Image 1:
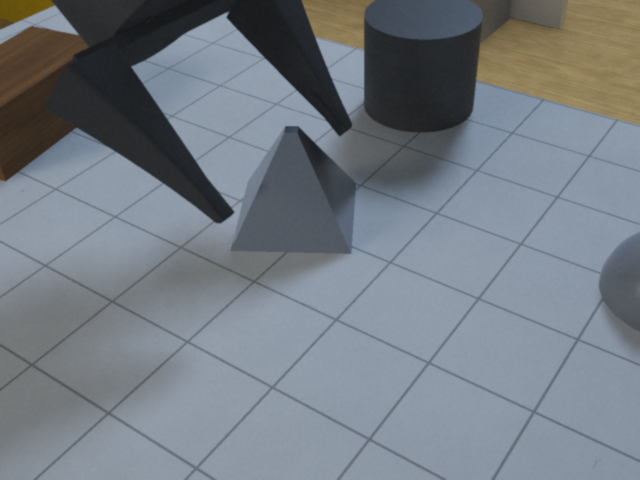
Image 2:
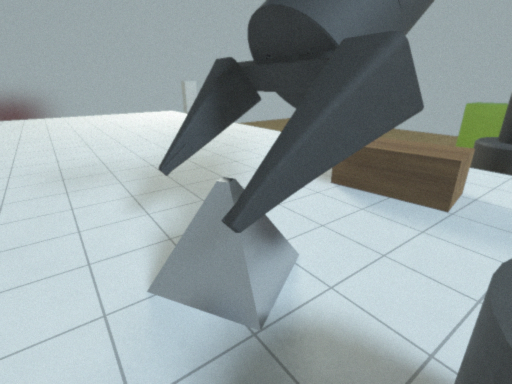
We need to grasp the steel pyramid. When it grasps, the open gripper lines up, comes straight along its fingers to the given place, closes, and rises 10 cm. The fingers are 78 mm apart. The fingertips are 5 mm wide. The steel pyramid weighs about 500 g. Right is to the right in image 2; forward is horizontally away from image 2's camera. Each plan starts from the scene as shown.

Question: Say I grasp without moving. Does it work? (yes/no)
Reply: no

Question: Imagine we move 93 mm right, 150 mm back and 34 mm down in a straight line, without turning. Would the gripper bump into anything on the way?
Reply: Yes.

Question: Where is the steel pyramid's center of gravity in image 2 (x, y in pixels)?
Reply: (229, 248)

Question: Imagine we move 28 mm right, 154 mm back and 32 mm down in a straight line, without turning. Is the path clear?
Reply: No.
